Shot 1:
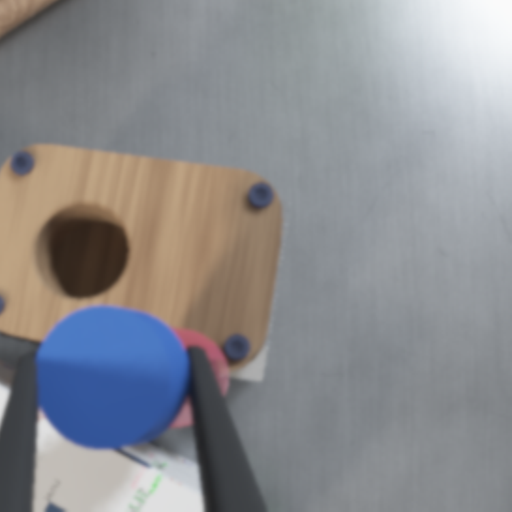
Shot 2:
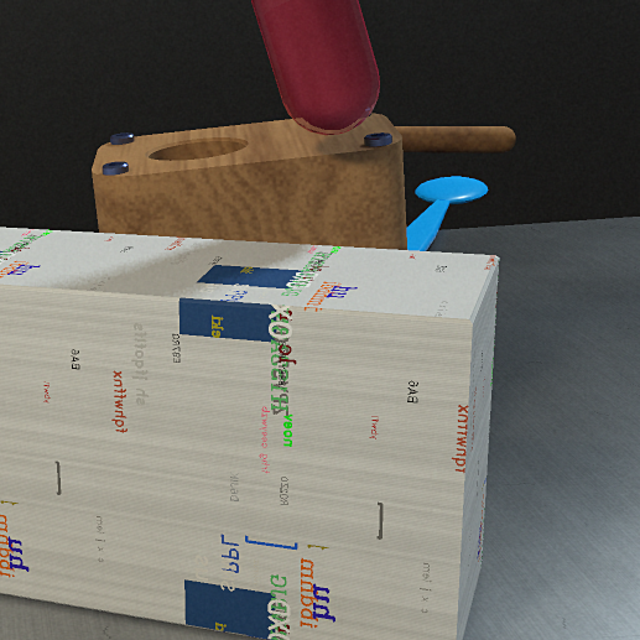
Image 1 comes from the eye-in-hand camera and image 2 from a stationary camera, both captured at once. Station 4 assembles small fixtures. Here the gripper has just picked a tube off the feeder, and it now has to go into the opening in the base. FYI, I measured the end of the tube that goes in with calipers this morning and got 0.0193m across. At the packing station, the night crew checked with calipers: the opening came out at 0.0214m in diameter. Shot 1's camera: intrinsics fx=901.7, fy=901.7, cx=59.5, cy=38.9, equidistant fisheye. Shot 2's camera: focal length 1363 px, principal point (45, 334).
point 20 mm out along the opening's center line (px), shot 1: (60, 235)
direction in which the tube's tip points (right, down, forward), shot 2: [0.35, 0.88, 0.32]
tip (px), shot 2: (343, 130)
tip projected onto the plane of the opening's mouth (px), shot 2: (344, 154)
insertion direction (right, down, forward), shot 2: [0.13, 0.94, 0.31]
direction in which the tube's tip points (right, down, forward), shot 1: [0.44, 0.34, 0.83]

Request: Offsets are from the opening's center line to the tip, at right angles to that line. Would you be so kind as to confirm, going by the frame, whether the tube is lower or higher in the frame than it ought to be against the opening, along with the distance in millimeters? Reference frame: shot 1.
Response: Lower, 29 mm
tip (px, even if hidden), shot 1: (193, 377)
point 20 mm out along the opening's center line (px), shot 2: (187, 57)
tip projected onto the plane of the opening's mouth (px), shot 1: (195, 377)
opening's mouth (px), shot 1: (80, 250)
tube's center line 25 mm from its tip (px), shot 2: (307, 10)
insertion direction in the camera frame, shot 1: [0.22, 0.38, 0.90]
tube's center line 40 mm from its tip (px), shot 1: (119, 377)
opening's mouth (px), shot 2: (196, 148)
